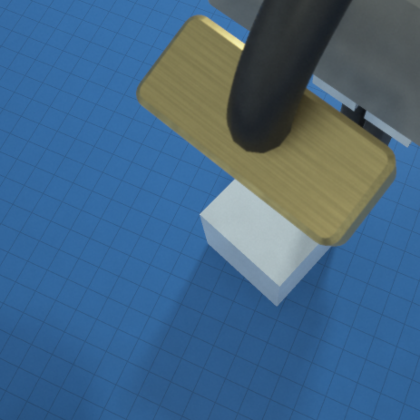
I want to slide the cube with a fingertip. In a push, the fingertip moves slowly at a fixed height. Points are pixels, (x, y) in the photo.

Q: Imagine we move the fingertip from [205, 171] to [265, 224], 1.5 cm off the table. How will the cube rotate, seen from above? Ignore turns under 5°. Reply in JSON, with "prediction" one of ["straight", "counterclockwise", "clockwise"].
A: {"prediction": "straight"}
